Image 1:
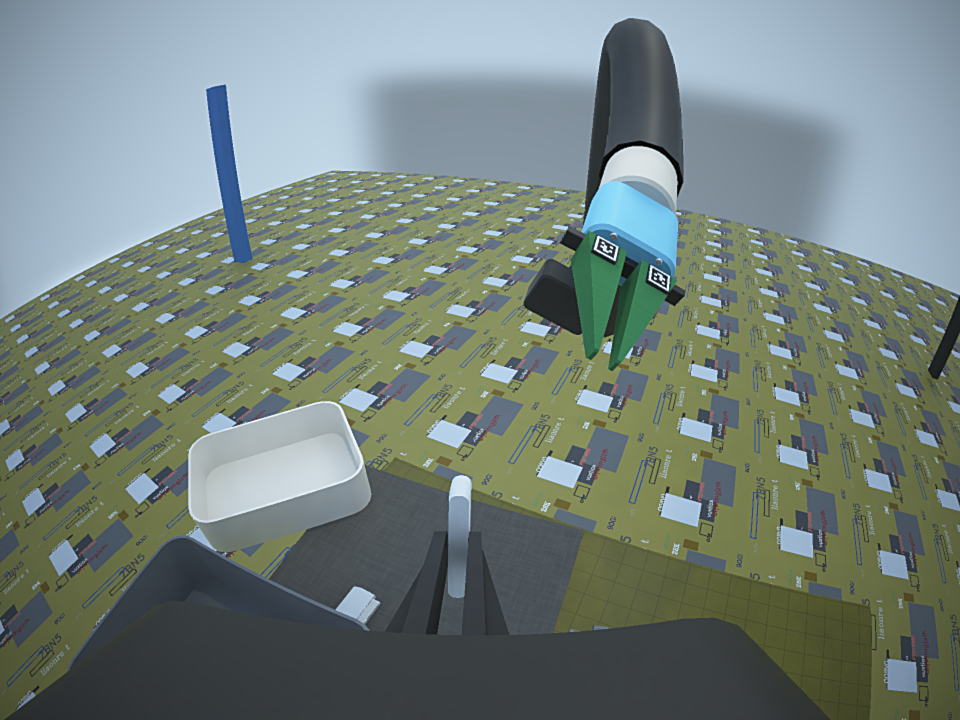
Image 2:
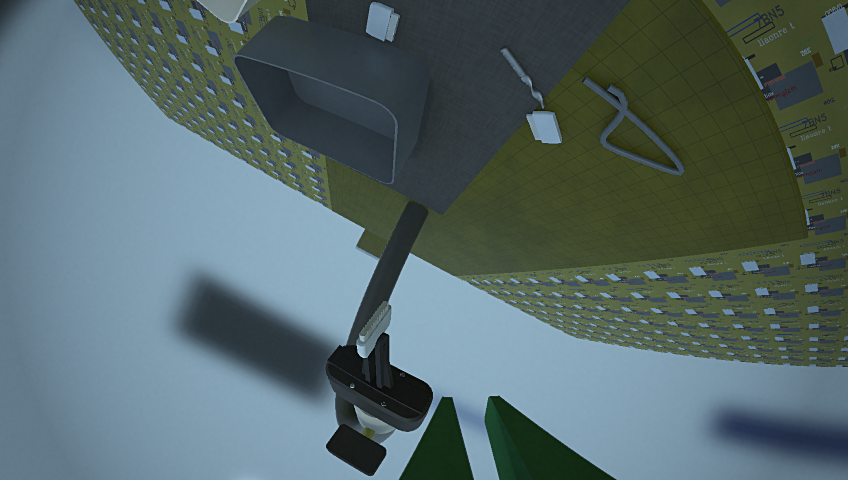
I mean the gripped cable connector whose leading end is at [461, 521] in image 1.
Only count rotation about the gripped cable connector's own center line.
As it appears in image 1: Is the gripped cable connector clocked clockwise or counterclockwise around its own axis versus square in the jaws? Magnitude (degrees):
clockwise, 1.8°
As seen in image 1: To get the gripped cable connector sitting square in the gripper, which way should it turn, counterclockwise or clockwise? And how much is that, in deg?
counterclockwise, 1.8°
